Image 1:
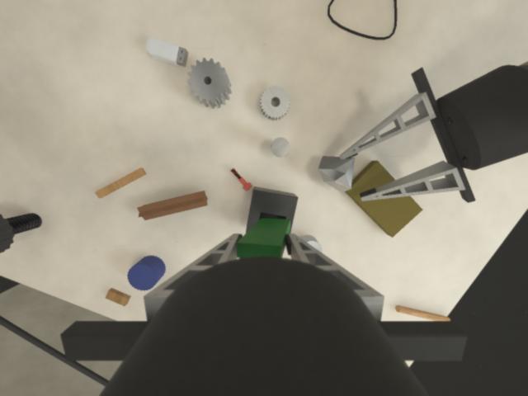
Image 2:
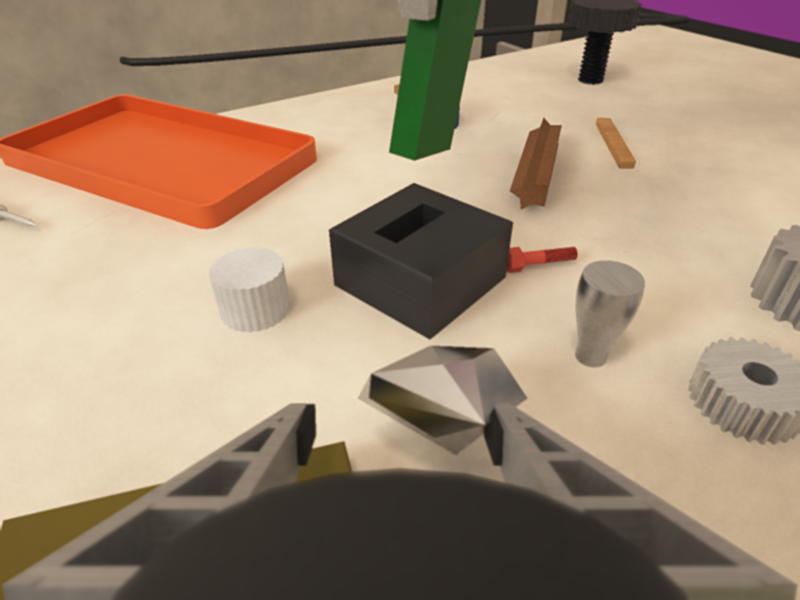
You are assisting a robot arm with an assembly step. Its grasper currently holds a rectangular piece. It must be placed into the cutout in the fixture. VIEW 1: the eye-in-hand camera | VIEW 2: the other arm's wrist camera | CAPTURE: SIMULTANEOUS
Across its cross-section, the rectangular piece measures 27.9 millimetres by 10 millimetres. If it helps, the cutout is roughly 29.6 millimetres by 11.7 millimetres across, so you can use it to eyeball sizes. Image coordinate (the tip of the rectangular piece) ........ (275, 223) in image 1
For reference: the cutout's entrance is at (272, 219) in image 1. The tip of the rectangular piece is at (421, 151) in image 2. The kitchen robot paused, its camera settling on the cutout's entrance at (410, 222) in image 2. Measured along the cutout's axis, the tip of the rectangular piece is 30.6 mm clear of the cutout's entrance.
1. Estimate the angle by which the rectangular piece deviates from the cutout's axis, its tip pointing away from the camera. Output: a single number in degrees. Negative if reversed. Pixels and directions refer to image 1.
7
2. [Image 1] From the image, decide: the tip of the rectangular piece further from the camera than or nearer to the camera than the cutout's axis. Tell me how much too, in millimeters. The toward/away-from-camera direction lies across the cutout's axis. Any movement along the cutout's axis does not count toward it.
Nearer, 4.2 mm
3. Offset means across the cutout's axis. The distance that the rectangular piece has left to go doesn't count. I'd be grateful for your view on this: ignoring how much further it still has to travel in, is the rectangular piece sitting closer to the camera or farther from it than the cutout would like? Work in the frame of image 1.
closer
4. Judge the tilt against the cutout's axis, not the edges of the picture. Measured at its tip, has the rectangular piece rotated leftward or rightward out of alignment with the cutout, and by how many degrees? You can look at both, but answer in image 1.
Rightward, 12°
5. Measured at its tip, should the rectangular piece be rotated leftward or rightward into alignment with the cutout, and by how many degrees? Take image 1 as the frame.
Leftward, 12°
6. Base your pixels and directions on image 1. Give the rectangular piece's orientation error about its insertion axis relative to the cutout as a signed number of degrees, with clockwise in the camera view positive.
-10°
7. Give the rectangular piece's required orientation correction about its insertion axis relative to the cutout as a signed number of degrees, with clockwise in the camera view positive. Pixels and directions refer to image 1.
10°
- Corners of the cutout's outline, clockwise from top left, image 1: (260, 212), (286, 216), (284, 226), (258, 222)
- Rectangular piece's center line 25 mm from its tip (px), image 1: (271, 231)
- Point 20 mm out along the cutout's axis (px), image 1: (273, 224)
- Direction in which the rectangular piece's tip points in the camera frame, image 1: [0.21, -0.12, 0.97]
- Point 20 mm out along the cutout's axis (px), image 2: (410, 175)
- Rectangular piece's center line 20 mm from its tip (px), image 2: (431, 91)
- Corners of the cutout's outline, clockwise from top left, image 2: (373, 232), (422, 203), (445, 212), (396, 243)
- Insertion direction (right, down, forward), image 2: [0.01, 0.78, 0.63]
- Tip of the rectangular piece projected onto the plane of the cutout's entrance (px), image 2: (419, 226)
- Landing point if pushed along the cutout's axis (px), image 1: (273, 215)
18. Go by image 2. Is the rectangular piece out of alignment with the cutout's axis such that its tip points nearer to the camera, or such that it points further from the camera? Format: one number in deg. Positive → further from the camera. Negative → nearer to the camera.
-10
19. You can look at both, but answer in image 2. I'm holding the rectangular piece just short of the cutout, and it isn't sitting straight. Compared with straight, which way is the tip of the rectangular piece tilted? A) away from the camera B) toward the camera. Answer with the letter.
B
